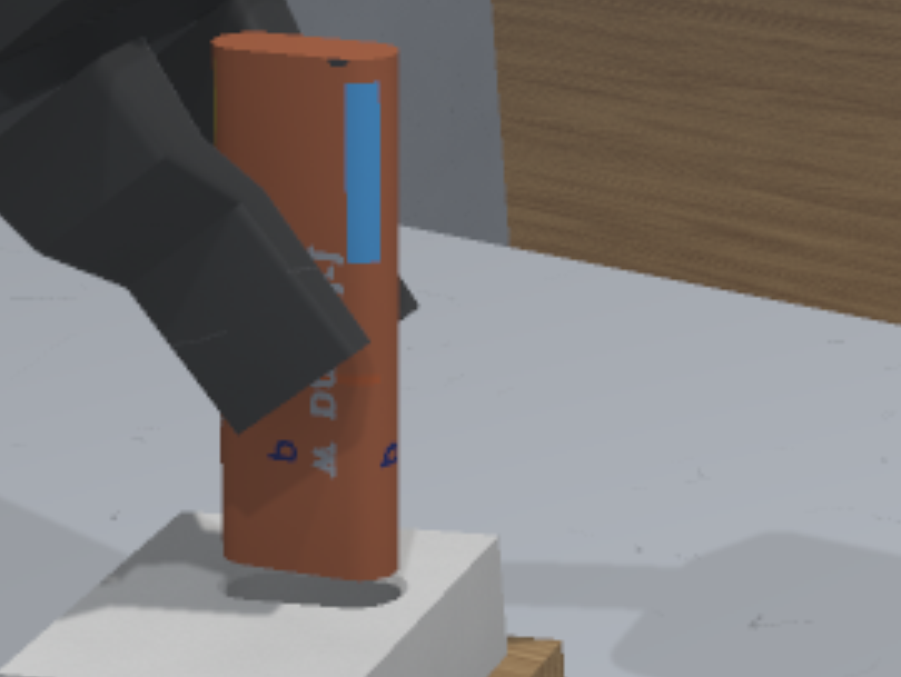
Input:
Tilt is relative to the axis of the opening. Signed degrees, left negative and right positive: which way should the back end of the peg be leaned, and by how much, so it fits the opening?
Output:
-5°
